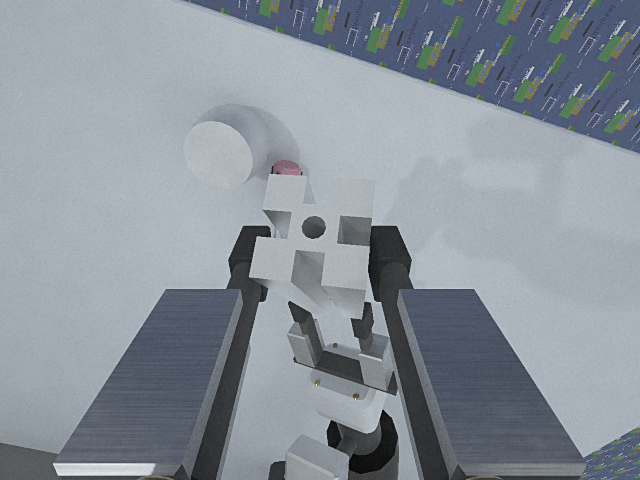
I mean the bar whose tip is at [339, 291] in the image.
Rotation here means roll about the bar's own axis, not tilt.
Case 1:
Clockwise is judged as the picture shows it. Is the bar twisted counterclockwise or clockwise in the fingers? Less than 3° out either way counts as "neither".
clockwise
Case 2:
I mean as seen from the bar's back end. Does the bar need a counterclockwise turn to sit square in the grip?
yes
